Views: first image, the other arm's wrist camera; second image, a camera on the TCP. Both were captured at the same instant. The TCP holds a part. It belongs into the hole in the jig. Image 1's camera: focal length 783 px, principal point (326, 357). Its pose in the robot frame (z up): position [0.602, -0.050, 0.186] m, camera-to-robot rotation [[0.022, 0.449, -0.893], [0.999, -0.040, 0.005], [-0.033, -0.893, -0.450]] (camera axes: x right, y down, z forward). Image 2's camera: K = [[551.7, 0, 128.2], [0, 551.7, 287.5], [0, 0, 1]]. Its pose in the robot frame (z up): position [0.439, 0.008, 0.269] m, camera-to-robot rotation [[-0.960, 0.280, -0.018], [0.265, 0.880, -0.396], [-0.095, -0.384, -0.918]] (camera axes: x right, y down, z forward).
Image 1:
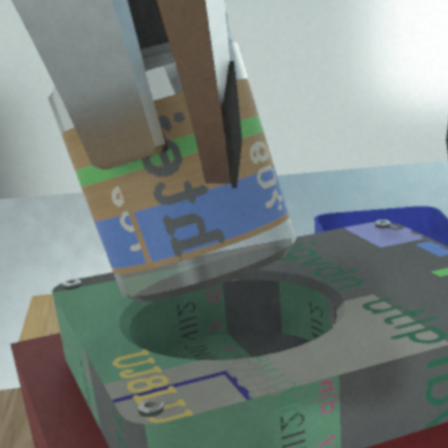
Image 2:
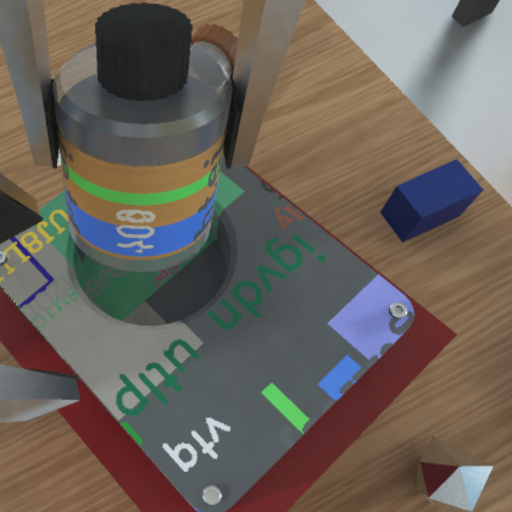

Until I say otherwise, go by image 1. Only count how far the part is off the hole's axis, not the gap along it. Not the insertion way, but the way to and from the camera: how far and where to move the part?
1 mm farther from the camera

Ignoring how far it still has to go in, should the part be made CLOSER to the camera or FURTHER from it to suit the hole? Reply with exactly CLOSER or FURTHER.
FURTHER

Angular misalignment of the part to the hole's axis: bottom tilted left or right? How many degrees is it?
Right, 12.8°

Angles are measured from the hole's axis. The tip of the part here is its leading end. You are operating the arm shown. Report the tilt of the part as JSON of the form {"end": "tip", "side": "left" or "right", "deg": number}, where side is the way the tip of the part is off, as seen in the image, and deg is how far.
{"end": "tip", "side": "right", "deg": 12.8}

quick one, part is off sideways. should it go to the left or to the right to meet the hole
to the right

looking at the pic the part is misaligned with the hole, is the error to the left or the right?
to the left

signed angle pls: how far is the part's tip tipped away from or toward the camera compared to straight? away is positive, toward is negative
-11.4°
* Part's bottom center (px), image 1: (212, 272)
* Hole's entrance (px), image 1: (233, 309)
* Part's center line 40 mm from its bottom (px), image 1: (154, 101)
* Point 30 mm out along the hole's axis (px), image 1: (222, 187)
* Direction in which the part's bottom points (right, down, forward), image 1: [0.28, 0.92, 0.29]
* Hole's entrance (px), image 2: (150, 248)
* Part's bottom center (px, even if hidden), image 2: (139, 223)
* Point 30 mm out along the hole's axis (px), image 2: (144, 198)
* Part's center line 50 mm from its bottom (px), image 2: (142, 69)
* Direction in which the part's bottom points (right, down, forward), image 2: [0.00, 0.63, 0.78]
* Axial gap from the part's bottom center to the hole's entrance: 10 mm
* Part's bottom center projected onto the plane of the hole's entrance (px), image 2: (141, 239)
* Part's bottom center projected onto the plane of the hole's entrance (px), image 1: (216, 313)
